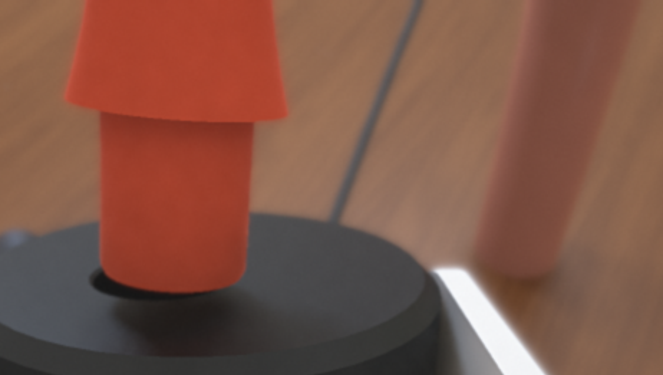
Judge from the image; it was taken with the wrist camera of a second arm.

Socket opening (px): (161, 275)
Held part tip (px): (173, 269)
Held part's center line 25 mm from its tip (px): (180, 35)
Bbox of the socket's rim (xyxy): [92, 255, 227, 299]
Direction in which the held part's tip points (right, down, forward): [-0.09, 0.92, 0.38]
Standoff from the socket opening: 3 mm
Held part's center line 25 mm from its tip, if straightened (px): (162, 34)
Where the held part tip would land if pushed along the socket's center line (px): (175, 296)
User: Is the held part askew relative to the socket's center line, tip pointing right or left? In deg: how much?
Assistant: Left, 4°
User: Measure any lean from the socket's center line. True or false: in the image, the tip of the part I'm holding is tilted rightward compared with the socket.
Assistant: False
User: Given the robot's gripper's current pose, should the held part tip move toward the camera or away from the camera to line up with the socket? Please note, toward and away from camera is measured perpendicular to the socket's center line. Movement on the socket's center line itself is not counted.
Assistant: Away
